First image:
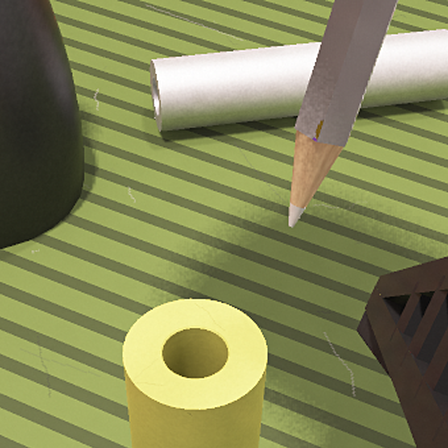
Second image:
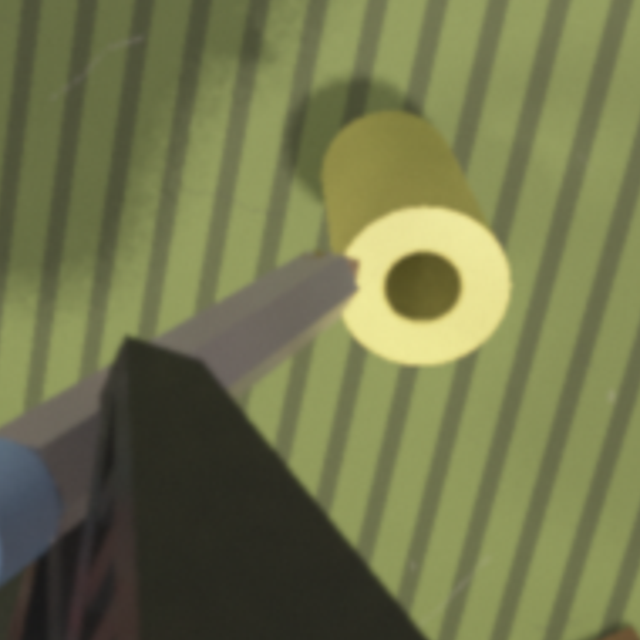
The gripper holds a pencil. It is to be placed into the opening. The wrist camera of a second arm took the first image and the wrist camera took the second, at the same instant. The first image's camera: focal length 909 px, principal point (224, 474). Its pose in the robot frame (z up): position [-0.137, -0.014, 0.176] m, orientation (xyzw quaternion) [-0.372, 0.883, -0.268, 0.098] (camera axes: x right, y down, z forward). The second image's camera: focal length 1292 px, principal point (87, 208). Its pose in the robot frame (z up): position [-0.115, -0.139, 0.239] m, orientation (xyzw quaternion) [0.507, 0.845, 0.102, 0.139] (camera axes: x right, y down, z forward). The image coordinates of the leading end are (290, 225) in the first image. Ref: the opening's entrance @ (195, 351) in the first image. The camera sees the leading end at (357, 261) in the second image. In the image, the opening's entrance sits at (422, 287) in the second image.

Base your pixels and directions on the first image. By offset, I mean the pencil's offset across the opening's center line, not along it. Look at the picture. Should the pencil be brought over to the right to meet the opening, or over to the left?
left
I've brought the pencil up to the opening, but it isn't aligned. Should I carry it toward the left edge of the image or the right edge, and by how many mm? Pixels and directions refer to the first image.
The left edge, 14.3 mm
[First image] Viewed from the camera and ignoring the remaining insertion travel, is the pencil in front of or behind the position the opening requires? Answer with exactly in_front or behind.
behind
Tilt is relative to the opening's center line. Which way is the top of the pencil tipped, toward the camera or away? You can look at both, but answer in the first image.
away
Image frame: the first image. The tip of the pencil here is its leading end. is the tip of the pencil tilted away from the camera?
no
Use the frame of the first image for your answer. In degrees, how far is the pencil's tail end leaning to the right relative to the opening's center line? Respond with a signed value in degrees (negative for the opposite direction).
13
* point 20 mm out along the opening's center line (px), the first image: (195, 265)
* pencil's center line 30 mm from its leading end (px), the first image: (359, 23)
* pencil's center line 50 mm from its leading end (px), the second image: (214, 357)
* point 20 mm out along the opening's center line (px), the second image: (439, 343)
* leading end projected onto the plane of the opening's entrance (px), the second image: (348, 208)
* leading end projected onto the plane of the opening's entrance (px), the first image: (280, 321)
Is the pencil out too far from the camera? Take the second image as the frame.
No
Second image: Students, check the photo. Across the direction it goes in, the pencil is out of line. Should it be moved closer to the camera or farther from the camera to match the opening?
Farther
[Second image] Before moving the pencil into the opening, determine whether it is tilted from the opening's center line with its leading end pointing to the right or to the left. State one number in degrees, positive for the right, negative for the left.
16
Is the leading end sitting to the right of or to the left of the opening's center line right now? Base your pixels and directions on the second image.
left
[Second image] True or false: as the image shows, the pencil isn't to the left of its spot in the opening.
False
